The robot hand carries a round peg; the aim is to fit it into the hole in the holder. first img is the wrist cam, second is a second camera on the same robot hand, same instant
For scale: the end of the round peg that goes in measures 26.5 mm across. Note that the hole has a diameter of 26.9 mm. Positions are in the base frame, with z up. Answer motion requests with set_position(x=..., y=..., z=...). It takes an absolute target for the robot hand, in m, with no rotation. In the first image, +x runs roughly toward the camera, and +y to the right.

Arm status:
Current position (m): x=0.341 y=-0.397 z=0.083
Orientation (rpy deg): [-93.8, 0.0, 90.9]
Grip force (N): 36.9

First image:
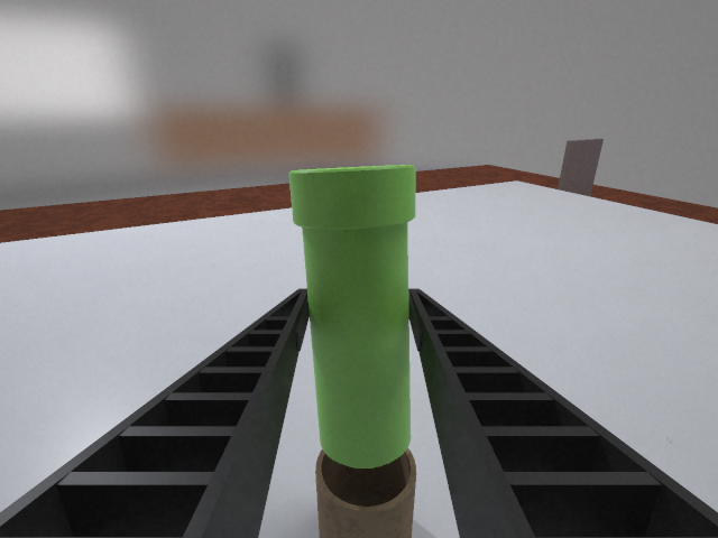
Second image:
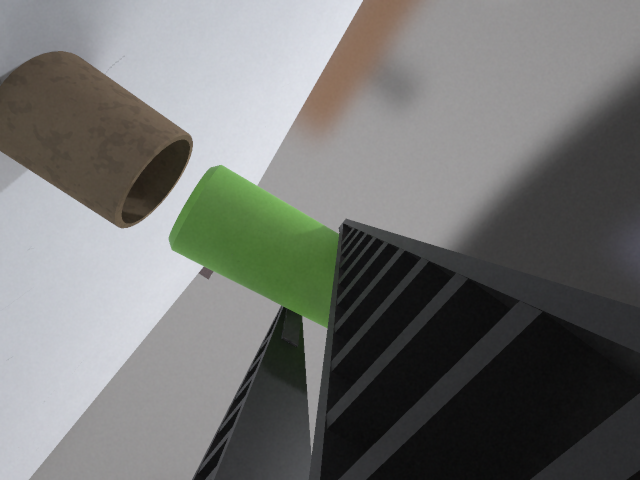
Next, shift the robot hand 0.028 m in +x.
set_position(x=0.369, y=-0.397, z=0.083)

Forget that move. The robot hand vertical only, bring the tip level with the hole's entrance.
set_position(x=0.341, y=-0.397, z=0.073)
